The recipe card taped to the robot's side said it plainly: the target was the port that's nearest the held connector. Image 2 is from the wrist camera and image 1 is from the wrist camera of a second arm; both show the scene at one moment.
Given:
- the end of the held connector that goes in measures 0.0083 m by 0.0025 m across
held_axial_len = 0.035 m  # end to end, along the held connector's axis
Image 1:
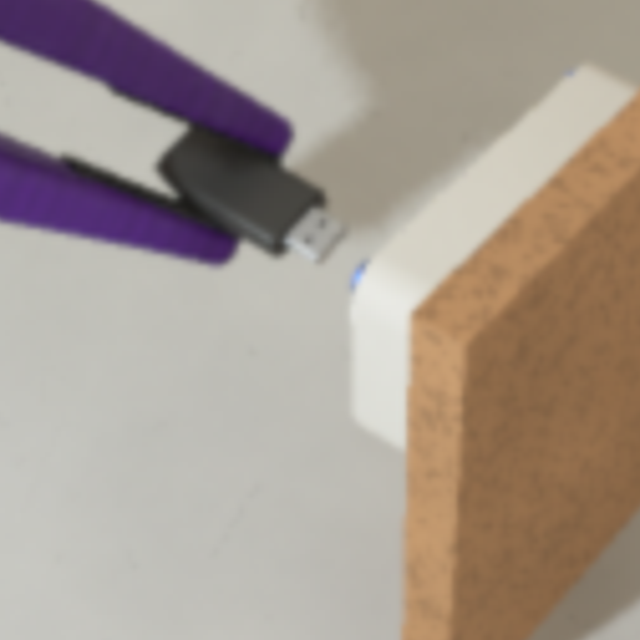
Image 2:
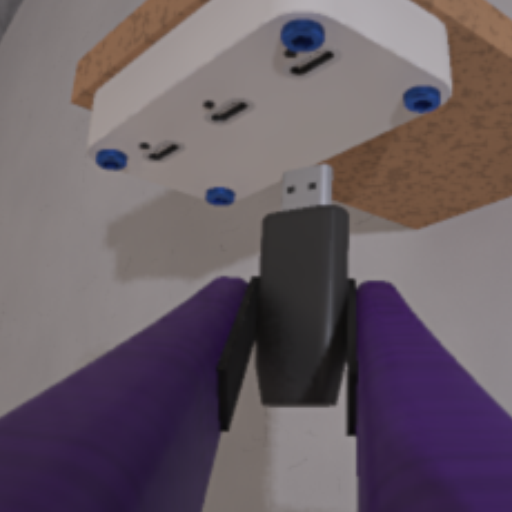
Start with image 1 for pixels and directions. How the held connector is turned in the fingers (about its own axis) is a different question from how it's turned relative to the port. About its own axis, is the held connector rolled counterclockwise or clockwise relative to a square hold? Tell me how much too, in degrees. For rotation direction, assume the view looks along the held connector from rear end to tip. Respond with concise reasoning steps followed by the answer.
Across its tip, its midline runs from (316, 264) to (349, 227)
Square in the fingers, that would run from (321, 268) to (345, 222)
So it's rolled about 29° counterclockwise
Final answer: 29° counterclockwise

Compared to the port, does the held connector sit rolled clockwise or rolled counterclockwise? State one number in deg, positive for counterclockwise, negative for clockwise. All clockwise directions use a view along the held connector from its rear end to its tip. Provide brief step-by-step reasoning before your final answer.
Across its tip, its midline runs from (316, 264) to (349, 227)
Matched to the port, that would run from (315, 259) to (350, 231)
So it's rolled about 17° clockwise
Final answer: -17

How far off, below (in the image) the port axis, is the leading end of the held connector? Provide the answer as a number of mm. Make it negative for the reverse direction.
-1.6

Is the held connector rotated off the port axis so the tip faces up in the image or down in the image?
down

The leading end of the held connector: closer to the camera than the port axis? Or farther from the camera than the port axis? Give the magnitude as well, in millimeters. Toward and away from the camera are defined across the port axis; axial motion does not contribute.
5.2 mm farther

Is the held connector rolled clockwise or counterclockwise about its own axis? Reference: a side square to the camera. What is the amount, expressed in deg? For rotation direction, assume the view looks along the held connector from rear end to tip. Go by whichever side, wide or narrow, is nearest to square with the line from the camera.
Unclear from this view: probably between 8° clockwise and 38° counterclockwise. I'd look again from closer, or from another side.
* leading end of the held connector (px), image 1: (333, 245)
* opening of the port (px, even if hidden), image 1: (394, 291)
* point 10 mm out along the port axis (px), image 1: (342, 262)
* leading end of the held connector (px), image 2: (307, 169)
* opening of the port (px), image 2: (311, 62)
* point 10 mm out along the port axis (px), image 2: (311, 120)
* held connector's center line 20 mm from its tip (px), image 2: (301, 301)
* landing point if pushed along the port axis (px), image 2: (307, 81)
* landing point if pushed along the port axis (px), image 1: (411, 289)

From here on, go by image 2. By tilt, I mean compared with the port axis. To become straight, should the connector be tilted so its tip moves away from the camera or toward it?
It should be tilted so its tip moves away from the camera.

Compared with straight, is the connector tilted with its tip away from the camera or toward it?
It's tilted with its tip toward the camera.
